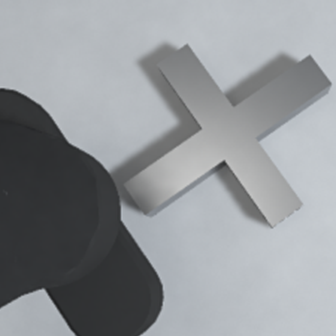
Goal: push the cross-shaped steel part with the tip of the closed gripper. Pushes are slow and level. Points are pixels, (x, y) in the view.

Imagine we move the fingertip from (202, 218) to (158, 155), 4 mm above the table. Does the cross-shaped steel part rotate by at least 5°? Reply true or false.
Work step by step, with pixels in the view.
In the view, it goes mostly up.
The center of mass is at (229, 136).
The push's line passes left of the center of mass.
Pushing up, left of the center of mass, turns it clockwise.
Answer: true
